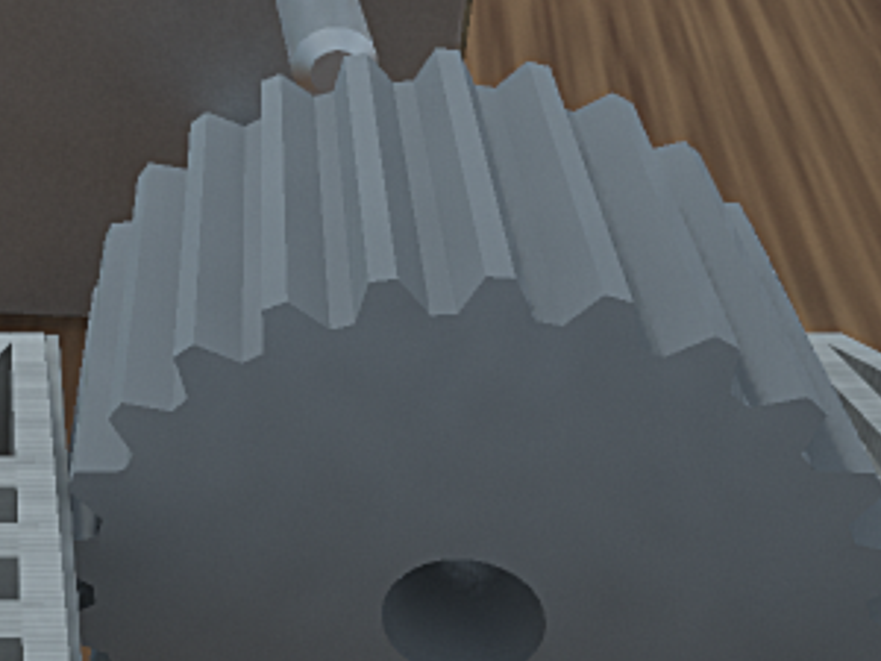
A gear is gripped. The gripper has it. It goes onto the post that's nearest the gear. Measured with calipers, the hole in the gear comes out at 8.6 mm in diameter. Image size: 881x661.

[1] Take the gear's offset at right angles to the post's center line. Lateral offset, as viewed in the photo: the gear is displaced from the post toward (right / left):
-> Right
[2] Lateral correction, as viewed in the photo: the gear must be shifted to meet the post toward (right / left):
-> Left
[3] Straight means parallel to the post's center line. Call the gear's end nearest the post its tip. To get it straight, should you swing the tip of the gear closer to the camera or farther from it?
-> closer
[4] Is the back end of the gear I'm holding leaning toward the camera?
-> Yes.
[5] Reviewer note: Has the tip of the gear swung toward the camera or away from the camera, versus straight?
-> The tip has swung 2° away from the camera.
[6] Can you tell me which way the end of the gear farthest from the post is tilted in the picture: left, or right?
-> Left
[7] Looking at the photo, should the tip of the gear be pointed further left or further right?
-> It should be pointed further left.
